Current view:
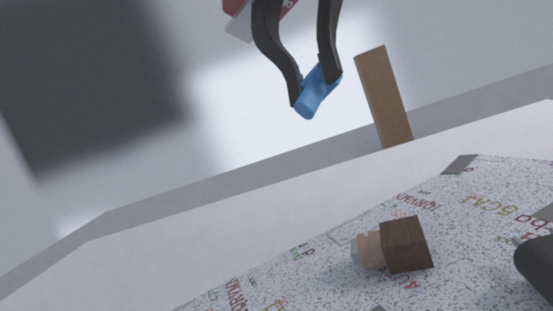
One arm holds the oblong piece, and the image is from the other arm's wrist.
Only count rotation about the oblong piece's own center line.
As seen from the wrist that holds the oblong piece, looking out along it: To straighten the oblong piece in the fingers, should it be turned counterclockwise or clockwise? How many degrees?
Counterclockwise, 8 degrees
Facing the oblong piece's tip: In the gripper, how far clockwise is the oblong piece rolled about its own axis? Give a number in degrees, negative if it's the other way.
-8
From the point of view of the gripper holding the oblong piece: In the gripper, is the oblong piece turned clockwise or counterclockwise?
Clockwise
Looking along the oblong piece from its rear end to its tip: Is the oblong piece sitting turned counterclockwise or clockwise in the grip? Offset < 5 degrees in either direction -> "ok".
Clockwise
